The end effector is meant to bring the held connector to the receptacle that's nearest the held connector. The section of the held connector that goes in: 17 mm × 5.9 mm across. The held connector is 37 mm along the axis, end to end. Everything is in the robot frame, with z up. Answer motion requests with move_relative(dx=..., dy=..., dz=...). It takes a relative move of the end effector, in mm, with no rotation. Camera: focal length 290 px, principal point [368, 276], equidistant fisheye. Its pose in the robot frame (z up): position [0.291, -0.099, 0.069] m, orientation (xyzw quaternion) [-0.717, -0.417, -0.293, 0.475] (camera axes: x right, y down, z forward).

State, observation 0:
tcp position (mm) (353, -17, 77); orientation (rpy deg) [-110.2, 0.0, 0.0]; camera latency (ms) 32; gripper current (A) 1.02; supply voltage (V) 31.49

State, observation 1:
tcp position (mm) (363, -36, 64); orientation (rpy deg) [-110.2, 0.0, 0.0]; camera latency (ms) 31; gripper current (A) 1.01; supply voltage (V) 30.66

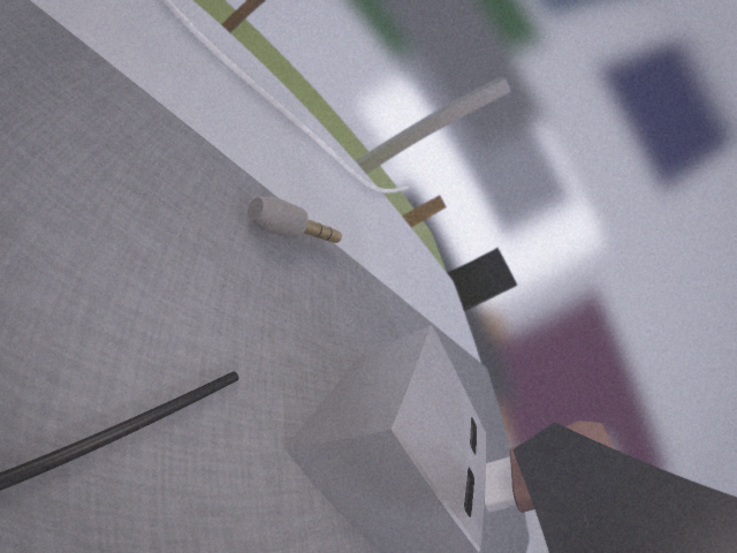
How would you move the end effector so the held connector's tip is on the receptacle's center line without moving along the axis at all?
move_relative(dx=0, dy=0, dz=0)
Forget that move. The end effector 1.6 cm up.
move_relative(dx=0, dy=0, dz=16)
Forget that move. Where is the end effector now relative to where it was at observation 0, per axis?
(10, -19, -13)
